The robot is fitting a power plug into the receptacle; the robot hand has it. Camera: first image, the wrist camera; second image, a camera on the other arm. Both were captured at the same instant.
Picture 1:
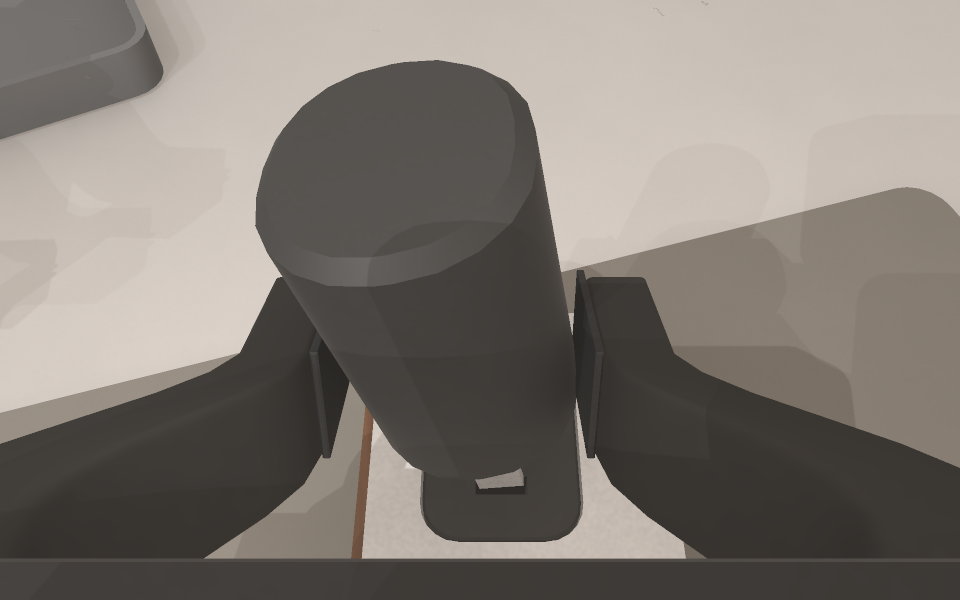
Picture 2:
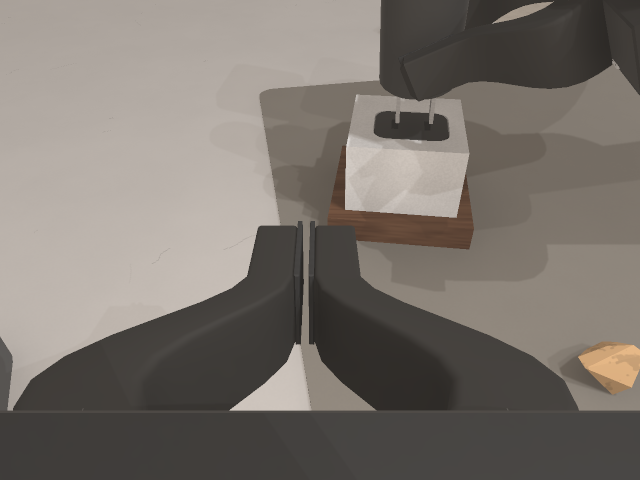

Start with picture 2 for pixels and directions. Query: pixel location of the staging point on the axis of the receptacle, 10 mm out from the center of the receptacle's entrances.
(414, 101)

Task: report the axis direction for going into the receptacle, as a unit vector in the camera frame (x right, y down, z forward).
[0.01, 0.76, 0.65]

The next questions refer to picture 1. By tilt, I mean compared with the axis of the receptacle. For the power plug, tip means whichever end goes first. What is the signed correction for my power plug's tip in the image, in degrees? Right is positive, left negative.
-11°

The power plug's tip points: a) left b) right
b

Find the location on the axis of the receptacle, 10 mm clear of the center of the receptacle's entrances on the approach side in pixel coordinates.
(502, 414)

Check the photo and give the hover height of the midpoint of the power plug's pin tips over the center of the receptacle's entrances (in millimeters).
3 mm

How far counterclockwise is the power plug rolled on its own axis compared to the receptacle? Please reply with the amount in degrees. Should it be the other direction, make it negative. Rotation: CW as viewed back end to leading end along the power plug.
0

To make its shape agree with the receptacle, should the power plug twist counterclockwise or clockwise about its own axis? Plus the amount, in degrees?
0°

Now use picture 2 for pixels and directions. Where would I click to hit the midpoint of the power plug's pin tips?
(413, 119)

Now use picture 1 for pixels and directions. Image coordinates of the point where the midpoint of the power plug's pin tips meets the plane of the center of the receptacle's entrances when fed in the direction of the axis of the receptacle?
(501, 449)

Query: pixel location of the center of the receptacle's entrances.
(500, 444)

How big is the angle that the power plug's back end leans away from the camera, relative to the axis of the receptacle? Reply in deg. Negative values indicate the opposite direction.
1

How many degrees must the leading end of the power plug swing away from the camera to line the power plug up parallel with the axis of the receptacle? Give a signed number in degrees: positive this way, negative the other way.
1

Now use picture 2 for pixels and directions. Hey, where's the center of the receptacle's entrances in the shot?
(411, 125)

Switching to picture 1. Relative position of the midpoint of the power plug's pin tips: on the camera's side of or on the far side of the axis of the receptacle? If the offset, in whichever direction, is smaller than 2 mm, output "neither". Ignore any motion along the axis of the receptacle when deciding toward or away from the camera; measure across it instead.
neither

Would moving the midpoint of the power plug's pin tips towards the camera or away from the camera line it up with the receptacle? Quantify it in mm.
away, 1 mm

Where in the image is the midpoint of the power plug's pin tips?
(501, 442)

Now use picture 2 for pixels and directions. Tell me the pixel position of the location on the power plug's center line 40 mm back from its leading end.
(422, 20)

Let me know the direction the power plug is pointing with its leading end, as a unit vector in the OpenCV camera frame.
[0.07, 0.63, 0.77]

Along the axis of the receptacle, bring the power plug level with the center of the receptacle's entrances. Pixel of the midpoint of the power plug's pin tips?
(413, 125)
